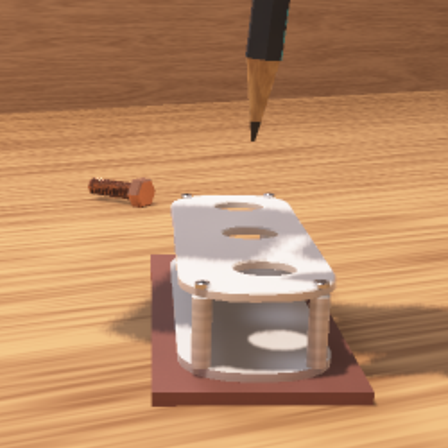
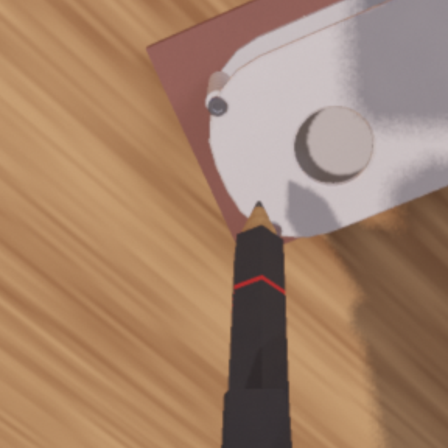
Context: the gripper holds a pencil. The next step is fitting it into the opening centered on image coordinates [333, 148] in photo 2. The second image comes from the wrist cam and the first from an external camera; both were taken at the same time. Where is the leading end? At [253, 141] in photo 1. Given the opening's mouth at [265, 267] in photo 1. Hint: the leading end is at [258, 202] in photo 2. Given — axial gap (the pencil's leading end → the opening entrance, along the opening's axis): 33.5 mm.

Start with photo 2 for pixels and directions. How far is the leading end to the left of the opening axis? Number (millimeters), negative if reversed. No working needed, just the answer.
15.6
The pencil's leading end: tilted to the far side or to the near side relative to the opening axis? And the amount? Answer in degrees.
5.5 degrees to the near side
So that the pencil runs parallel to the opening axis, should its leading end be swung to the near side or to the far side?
Far side
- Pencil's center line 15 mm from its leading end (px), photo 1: [261, 73]
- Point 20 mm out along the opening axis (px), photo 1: [268, 188]
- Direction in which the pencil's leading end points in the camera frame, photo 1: [-0.08, 0.90, 0.44]
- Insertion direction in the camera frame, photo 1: [0.01, 0.92, 0.39]
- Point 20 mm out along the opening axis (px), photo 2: [340, 177]
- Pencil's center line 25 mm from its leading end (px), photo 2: [258, 268]
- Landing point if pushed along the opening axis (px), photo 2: [257, 149]
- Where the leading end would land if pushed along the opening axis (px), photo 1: [247, 282]
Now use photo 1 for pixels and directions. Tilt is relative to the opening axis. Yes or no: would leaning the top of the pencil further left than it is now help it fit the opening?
yes
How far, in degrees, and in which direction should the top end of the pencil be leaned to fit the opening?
5.2° to the left
